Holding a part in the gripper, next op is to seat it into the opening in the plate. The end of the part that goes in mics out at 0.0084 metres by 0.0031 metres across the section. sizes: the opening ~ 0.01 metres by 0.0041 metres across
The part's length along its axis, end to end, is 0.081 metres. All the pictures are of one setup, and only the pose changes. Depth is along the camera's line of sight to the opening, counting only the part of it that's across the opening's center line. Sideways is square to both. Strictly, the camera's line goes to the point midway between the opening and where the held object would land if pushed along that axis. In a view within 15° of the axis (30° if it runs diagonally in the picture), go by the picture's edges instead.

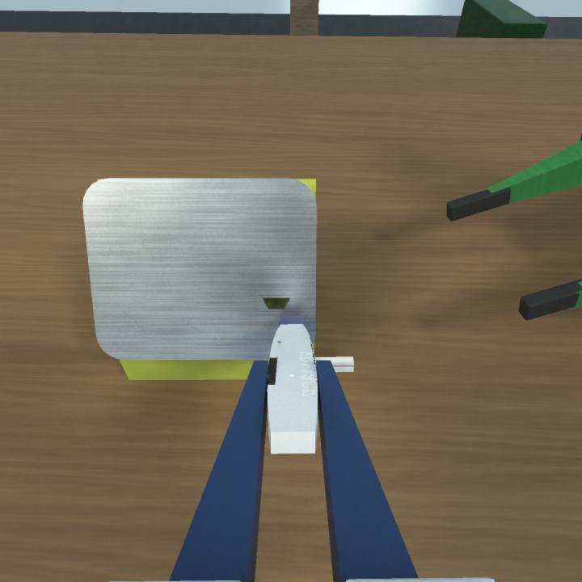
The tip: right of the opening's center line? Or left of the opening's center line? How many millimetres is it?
Right, 5.9 mm
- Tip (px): [291, 319]
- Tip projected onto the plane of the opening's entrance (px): [291, 318]
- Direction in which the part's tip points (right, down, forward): [-0.01, -0.17, 0.99]

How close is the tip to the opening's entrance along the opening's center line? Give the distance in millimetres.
Hard to tell when looking along the axis: about 0 to 8 mm. A look from the side would help.

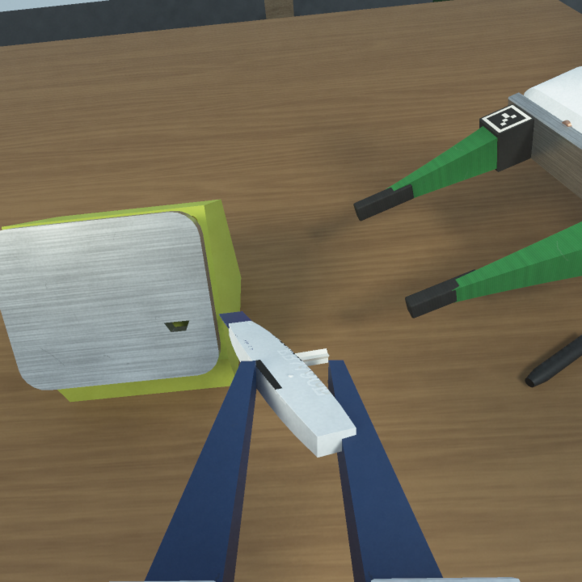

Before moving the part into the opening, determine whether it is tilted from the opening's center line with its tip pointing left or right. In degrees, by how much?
Left, 16 degrees

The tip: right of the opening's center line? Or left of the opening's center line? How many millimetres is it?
Right, 14.7 mm
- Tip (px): [230, 316]
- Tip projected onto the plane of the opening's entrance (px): [235, 305]
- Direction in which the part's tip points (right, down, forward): [-0.36, -0.19, 0.91]
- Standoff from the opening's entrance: 13.4 mm

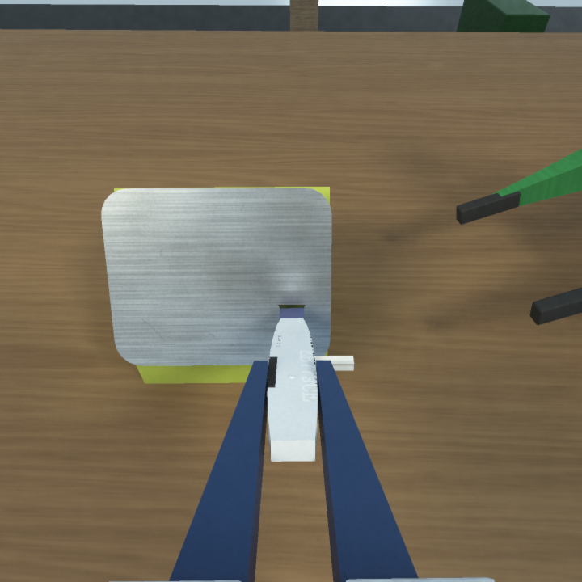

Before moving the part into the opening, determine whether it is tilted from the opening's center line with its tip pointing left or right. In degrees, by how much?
0 degrees

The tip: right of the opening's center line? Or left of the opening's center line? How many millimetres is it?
0.0 mm
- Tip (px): [291, 312]
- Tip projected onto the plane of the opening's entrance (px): [291, 310]
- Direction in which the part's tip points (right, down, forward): [-0.01, -0.22, 0.98]
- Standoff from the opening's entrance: 2.6 mm

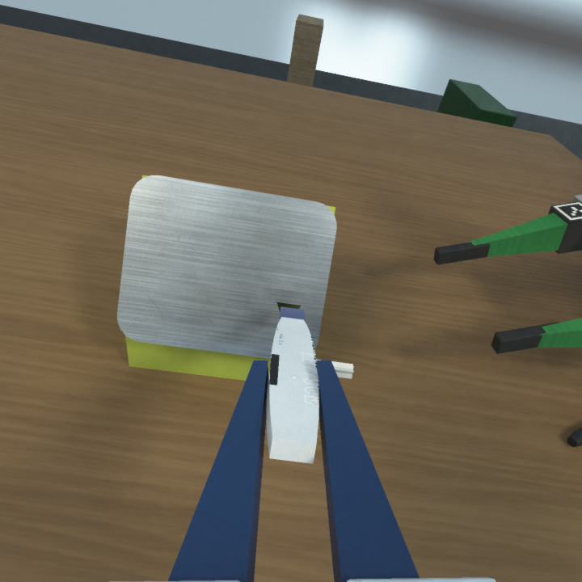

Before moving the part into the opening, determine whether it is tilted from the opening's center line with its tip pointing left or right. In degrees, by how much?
Right, 4 degrees

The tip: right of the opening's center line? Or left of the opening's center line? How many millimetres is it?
Right, 0.2 mm
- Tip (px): [291, 312]
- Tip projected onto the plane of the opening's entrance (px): [288, 304]
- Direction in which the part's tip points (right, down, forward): [-0.01, -0.22, 0.98]

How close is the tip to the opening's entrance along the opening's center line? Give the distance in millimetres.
Hard to tell when looking along the axis: about 8 to 25 mm. A look from the side would help.

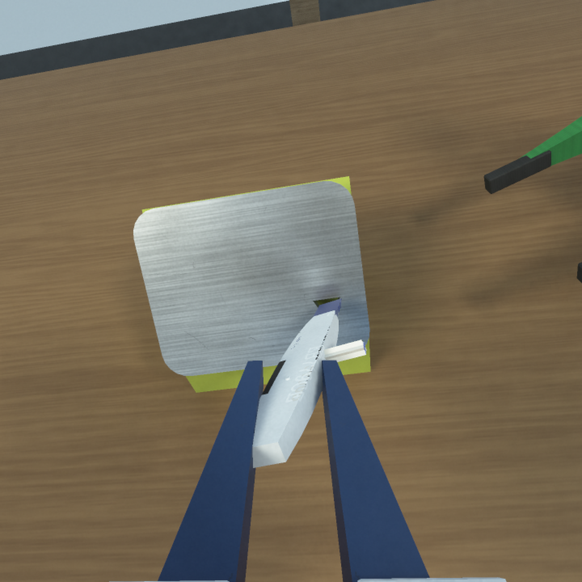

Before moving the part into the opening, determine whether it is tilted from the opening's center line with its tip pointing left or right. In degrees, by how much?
Right, 11 degrees

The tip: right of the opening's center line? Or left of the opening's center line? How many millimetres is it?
Right, 1.7 mm
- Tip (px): [332, 305]
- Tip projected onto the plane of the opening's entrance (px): [331, 301]
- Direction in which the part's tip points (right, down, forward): [0.23, -0.27, 0.94]
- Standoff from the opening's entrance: 4.9 mm

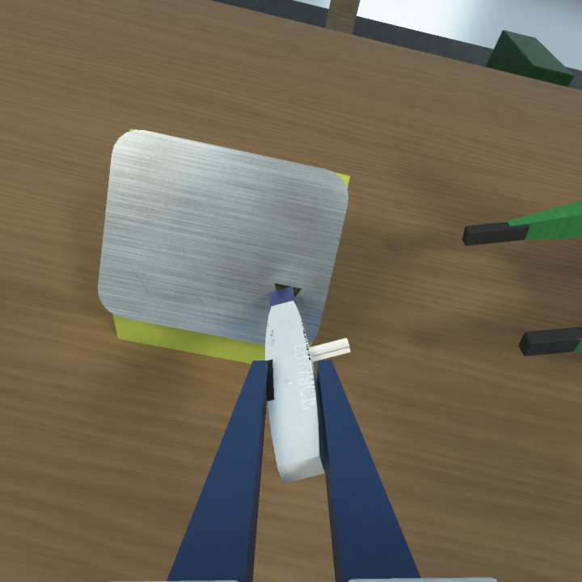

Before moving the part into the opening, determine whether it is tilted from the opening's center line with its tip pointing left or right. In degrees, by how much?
Left, 3 degrees

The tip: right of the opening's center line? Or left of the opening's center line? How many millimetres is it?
Left, 1.7 mm
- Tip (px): [282, 293]
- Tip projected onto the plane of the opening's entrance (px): [282, 292]
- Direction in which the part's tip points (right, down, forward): [-0.07, -0.35, 0.93]

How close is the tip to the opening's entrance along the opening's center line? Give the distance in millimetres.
Hard to tell when looking along the axis: about 0 to 7 mm. A look from the side would help.

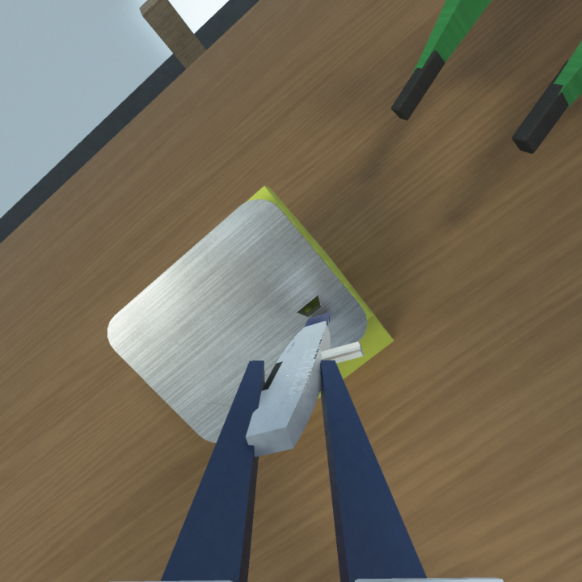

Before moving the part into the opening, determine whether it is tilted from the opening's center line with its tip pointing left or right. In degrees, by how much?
Right, 9 degrees

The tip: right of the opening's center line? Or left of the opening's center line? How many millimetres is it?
Right, 2.9 mm
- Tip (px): [321, 318]
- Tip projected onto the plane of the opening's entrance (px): [320, 317]
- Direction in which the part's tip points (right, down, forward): [0.17, -0.17, 0.97]
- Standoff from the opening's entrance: 2.1 mm

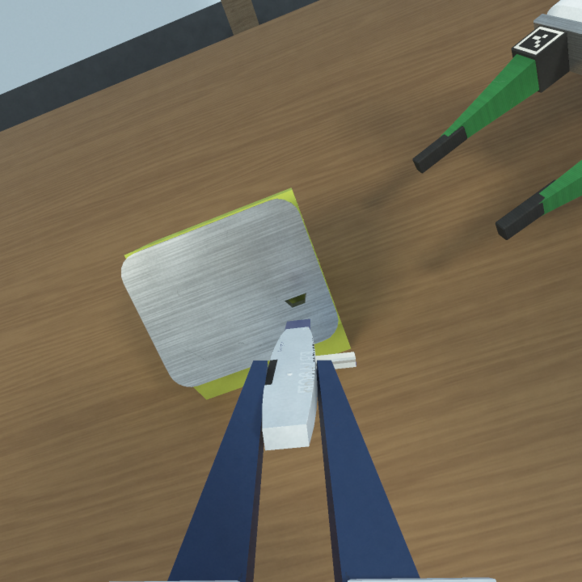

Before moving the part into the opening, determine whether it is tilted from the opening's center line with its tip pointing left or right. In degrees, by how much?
Right, 3 degrees

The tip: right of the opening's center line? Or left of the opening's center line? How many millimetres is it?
Right, 0.2 mm
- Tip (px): [299, 324]
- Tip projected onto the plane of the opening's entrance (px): [297, 300]
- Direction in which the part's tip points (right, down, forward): [0.04, -0.14, 0.99]
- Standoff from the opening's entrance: 29.3 mm
